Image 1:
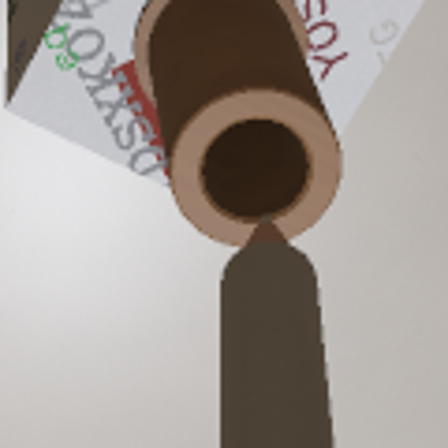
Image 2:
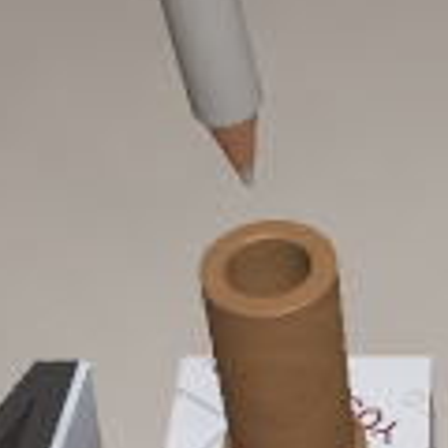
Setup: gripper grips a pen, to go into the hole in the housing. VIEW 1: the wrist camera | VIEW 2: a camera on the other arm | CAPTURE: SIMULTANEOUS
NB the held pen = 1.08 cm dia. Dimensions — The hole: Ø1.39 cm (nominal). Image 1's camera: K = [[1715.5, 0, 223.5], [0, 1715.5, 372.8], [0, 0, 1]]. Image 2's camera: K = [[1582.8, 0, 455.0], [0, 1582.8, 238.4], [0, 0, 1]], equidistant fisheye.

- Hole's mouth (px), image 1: [256, 170]
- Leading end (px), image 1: [265, 218]
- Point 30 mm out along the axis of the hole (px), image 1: [287, 276]
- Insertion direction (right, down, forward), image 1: [-0.10, -0.50, 0.86]
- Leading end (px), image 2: [249, 185]
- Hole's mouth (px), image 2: [267, 264]
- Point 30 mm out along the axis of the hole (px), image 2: [247, 117]
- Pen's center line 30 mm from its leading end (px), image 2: [208, 32]
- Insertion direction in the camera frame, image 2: [0.02, 0.73, 0.68]
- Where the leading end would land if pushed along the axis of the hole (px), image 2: [260, 263]
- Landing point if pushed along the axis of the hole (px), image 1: [250, 164]
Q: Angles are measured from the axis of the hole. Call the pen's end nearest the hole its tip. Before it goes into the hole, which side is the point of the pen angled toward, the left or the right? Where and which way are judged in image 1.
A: It's angled toward the right.
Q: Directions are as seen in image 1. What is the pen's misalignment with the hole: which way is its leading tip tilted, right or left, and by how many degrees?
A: Right, 6 degrees
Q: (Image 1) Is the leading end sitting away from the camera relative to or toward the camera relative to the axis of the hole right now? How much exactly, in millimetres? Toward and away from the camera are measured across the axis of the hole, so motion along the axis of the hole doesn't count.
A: Toward, 1.1 mm
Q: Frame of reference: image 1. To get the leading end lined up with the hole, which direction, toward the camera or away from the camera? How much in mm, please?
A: Away, 1.1 mm
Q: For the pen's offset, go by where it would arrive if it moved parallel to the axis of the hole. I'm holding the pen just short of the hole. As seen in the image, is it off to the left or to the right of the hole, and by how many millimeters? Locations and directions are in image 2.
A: To the left, 1.0 mm
